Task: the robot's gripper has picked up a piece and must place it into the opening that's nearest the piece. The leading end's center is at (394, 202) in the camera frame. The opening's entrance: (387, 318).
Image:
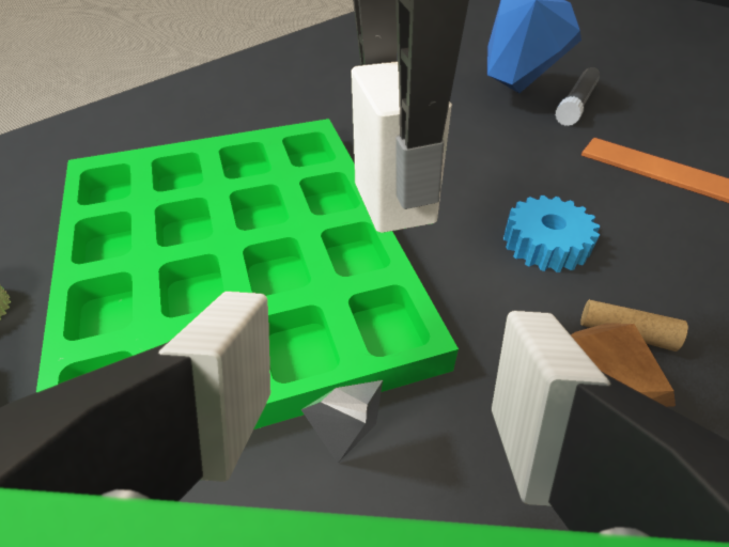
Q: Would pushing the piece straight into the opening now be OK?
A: Not yet. Turn the piece 3° anticlockwise, as seen from its back end. Then push it straight in.

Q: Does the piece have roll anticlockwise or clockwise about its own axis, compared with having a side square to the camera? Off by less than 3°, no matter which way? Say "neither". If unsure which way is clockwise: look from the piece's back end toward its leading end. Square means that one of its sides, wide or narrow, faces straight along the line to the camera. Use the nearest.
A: anticlockwise
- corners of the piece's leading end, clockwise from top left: (356, 183), (408, 174), (436, 222), (379, 233)
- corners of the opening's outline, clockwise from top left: (345, 296), (402, 282), (434, 342), (371, 360)
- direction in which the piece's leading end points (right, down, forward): [-0.01, 0.64, 0.77]
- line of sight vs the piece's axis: 54°
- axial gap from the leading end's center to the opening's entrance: 60.7 mm
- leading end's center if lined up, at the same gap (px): (391, 202)
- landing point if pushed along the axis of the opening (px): (390, 317)
